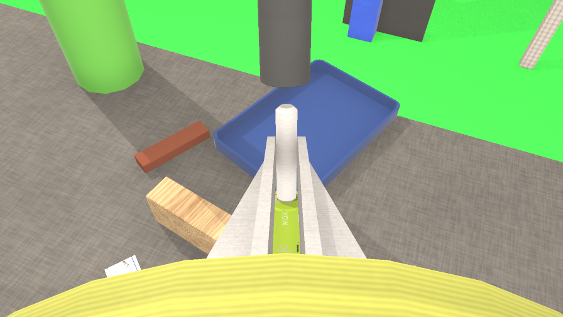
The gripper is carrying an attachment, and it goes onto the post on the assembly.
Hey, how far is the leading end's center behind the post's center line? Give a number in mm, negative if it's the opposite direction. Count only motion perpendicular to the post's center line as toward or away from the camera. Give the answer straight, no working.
+5.9

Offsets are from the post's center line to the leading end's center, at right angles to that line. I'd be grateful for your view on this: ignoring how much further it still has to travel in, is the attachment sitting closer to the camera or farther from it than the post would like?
farther
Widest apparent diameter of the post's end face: 13 px
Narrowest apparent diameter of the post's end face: 5 px
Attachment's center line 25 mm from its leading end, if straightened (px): (285, 2)
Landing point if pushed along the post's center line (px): (285, 100)
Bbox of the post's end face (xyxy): [279, 103, 293, 108]
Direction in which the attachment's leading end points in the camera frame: [0.00, 0.89, 0.46]
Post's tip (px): (286, 106)
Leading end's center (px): (285, 80)
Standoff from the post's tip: 7.2 mm
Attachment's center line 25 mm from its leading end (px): (284, 2)

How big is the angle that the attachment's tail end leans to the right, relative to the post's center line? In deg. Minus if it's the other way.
0
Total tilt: 0°
